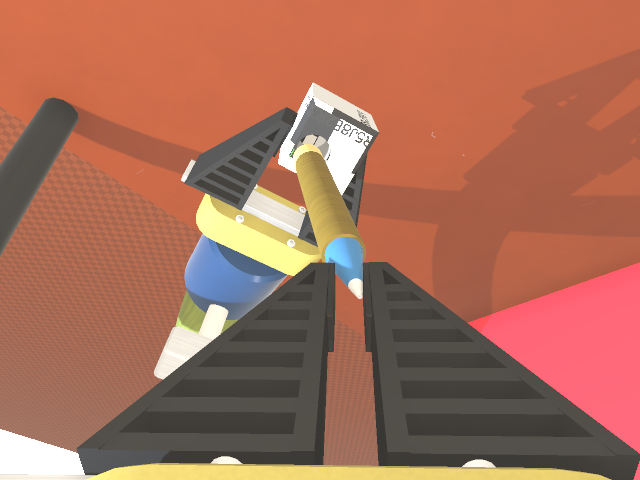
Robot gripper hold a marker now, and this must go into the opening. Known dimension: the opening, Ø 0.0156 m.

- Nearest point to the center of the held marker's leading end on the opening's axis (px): [313, 155]

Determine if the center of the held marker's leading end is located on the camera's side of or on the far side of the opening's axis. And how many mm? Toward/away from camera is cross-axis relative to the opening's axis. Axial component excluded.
Far side, 1.0 mm

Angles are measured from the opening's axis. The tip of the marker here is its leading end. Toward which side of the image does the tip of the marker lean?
Left
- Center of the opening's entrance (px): [313, 151]
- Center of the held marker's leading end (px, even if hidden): [307, 157]
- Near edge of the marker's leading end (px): [307, 145]
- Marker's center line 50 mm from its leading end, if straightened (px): [306, 199]
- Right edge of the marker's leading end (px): [319, 157]
